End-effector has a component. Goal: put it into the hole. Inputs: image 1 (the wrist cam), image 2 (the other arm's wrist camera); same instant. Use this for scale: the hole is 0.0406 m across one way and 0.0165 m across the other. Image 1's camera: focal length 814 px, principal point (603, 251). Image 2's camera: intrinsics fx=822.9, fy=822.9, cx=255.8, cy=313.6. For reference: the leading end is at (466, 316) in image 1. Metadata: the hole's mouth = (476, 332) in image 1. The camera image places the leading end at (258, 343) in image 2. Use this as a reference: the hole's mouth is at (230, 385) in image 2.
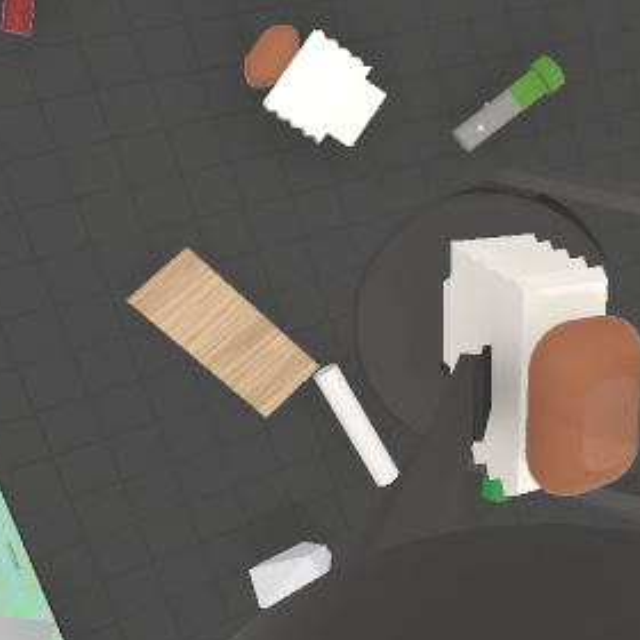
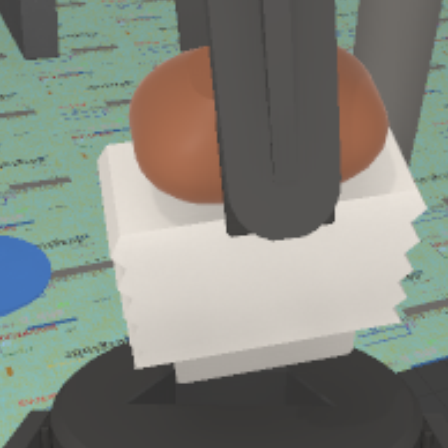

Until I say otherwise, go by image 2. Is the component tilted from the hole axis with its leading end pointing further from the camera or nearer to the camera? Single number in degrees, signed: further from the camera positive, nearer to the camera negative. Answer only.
+32
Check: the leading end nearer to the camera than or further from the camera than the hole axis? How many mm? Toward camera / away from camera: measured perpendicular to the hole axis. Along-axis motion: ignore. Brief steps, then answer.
Image 2: leading end at (258, 343), hole at (230, 385)
Image 1: leading end at (466, 316), hole at (476, 332)
Let g be the gap along the axis, d the offset away from image 2's camera, and s the offset to the right in image 2
s ≈ 5.7 mm
In image 2 it looks 8.6 mm out along the axis: 0.9 g + 0.44 d - 0.01 s = 8.6
In image 1 it looks -4.2 mm across the axis (right is positive): -0.98 d - 0.21 s = -4.2
Solving: g = 8.1 mm, d = 3.1 mm
So: 3.1 mm further
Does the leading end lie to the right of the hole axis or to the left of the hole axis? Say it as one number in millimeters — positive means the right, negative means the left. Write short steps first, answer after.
Leading end at (258, 343), hole at (230, 385)
Gap along the axis ≈ 8.1 mm
Pushed straight in, it lands at (258, 379)
Its miss has a component of 27.5 px to the right
Scale that way ≈ 4.83 px/mm
Offset = 27.5 / 4.83 = 5.7 mm
So: +5.7
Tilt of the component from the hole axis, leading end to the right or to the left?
right
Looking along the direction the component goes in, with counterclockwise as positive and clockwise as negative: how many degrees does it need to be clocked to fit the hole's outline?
-11°
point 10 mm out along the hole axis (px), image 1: (472, 341)
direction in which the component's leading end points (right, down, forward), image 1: [-0.55, -0.25, 0.80]
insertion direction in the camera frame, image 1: [-0.05, -0.13, 0.99]
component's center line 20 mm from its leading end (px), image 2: (258, 281)
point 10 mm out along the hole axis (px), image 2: (230, 340)
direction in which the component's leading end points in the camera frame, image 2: [0.01, 0.60, 0.80]
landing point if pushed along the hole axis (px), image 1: (470, 310)
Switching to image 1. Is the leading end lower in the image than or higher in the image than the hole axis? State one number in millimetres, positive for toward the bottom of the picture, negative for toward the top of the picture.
-6.2
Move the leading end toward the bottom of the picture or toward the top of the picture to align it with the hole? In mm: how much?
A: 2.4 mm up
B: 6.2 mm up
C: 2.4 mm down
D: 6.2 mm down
D
